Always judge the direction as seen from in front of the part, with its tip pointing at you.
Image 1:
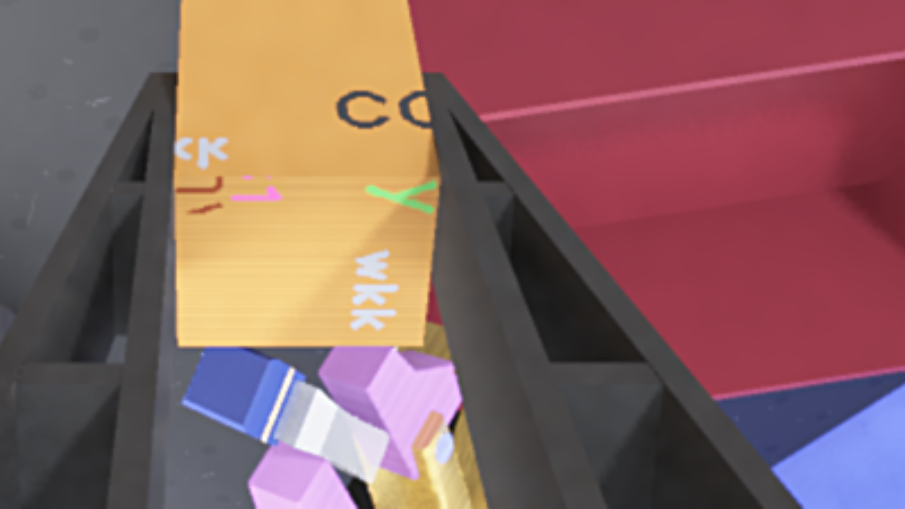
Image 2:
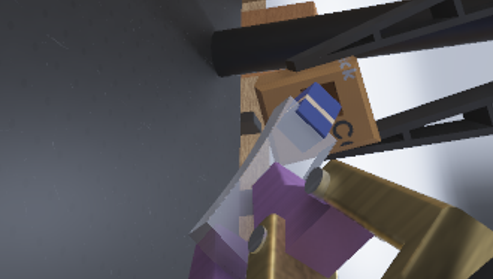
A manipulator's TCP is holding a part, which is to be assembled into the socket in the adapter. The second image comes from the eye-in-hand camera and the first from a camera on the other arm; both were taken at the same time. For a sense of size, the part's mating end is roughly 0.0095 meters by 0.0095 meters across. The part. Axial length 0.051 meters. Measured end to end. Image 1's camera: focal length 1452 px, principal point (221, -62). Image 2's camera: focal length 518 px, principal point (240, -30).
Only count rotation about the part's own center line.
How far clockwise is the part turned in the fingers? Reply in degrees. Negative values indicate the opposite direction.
-3
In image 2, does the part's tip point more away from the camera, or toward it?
Away
